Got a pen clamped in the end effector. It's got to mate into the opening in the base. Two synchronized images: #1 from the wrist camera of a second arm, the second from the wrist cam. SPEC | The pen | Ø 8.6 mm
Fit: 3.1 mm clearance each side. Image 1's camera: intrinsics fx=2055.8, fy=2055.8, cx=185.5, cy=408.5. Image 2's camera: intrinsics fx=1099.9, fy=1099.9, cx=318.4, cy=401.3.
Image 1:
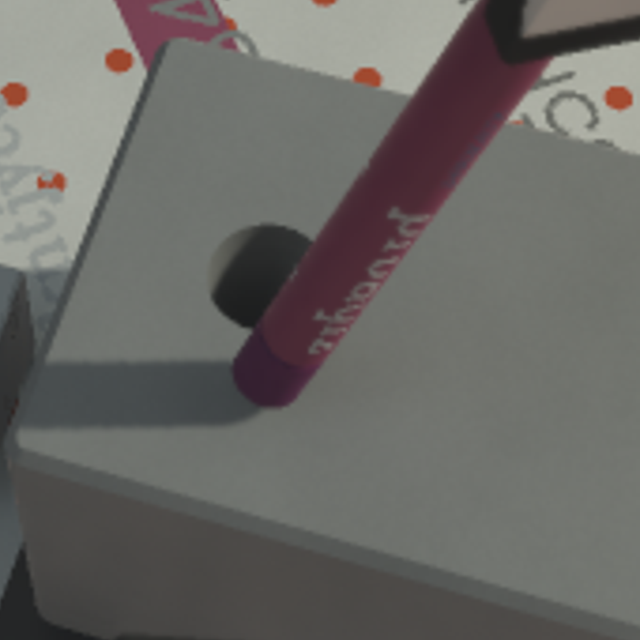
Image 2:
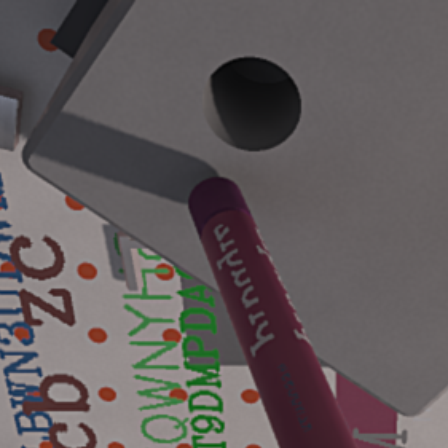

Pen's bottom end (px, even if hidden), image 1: (264, 379)
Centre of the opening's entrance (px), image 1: (268, 277)
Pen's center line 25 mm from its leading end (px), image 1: (344, 267)
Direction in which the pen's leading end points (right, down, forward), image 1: [-0.31, 0.46, 0.83]
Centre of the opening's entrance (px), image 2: (251, 105)
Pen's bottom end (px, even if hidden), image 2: (213, 198)
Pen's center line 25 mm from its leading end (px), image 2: (251, 289)
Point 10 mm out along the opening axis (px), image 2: (245, 133)
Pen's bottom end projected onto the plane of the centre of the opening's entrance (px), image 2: (215, 189)
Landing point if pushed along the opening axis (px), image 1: (263, 391)
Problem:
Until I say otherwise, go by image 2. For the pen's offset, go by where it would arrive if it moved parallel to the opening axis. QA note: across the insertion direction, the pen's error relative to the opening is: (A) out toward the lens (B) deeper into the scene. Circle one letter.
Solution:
B
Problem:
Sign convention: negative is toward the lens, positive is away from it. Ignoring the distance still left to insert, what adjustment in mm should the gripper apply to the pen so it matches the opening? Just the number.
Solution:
-15
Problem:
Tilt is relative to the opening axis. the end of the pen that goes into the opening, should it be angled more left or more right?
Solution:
right
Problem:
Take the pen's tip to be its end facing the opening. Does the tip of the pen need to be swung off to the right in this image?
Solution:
Yes.
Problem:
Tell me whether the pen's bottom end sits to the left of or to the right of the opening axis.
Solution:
Left
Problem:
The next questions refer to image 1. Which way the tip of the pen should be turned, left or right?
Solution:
It should be turned to the right.
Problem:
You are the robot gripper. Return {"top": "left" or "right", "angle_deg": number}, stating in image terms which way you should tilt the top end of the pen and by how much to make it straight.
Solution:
{"top": "left", "angle_deg": 18}
